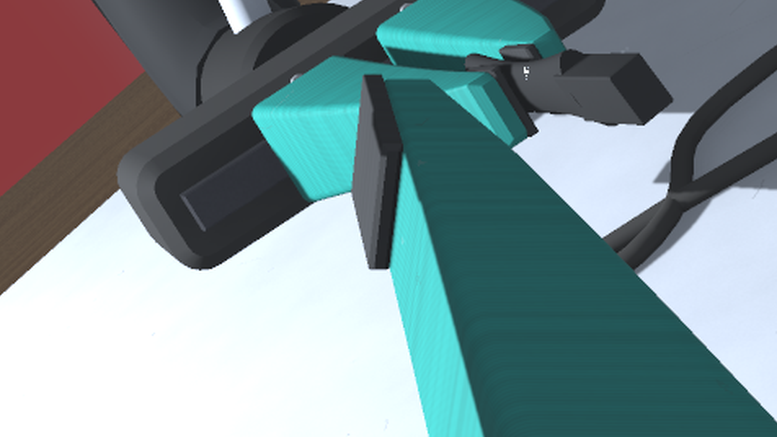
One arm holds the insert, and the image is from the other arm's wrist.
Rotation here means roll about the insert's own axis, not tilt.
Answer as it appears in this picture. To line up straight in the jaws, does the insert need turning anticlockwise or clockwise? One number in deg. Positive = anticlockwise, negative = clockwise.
-6
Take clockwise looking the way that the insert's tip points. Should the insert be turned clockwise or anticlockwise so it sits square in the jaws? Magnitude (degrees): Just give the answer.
6° anticlockwise
